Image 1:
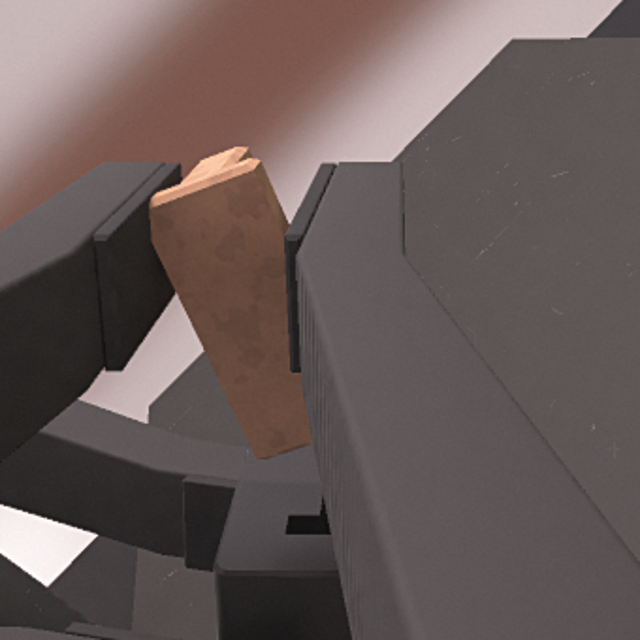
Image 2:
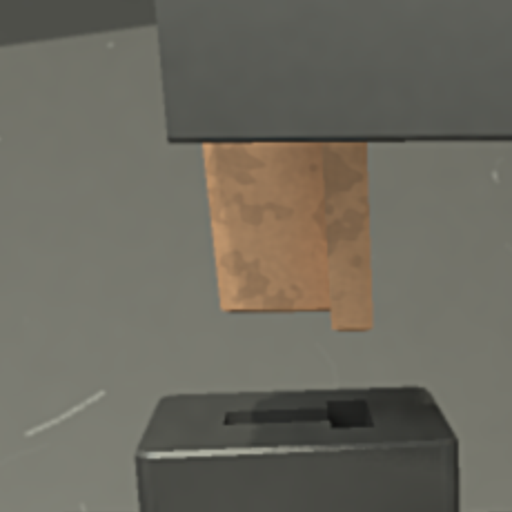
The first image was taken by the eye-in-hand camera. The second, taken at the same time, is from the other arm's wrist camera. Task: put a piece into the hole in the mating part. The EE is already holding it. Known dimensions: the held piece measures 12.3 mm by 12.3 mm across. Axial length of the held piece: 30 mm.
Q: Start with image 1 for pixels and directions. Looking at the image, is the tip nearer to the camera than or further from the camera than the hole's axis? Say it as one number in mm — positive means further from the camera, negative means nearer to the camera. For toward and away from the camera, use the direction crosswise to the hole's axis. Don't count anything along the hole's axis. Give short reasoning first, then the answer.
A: Image 1: tip at x=322, y=417, hole at x=348, y=501
Image 2: tip at x=298, y=299, hole at x=298, y=415
Let g be the gap along the axis, d the offset away from image 1's camera, and s the offset to the right in image 1
s ≈ -2.8 mm
In image 1 it looks 8.7 mm out along the axis: 0.85 g + 0.53 d + 0.01 s = 8.7
In image 2 it looks 0.6 mm across the axis (right is positive): -1.0 d - 0.08 s = 0.6
Solving: g = 10.5 mm, d = -0.4 mm
Answer: -0.4
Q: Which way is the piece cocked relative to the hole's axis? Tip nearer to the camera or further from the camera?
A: Nearer
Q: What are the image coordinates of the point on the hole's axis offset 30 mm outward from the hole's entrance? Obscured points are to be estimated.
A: x=348, y=244
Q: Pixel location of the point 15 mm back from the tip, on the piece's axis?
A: x=266, y=295
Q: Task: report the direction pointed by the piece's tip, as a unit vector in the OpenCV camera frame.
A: [0.36, 0.90, 0.25]
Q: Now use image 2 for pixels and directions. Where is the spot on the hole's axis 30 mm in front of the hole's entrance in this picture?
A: x=279, y=59
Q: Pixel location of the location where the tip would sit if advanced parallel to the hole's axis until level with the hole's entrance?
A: x=305, y=421
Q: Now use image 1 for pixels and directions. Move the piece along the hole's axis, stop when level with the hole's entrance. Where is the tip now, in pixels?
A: x=323, y=504
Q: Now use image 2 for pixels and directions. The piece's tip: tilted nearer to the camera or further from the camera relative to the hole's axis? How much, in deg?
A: 22° further
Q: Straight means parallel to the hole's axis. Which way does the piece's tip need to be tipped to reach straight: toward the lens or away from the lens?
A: Toward the lens, by 22°.
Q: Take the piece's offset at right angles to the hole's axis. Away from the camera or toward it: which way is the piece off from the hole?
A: toward
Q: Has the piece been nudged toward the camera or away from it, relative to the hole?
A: Toward it
